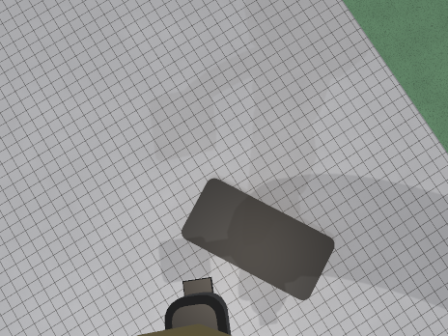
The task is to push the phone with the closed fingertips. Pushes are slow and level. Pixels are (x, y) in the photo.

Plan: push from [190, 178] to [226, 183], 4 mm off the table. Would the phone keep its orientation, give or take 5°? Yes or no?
No
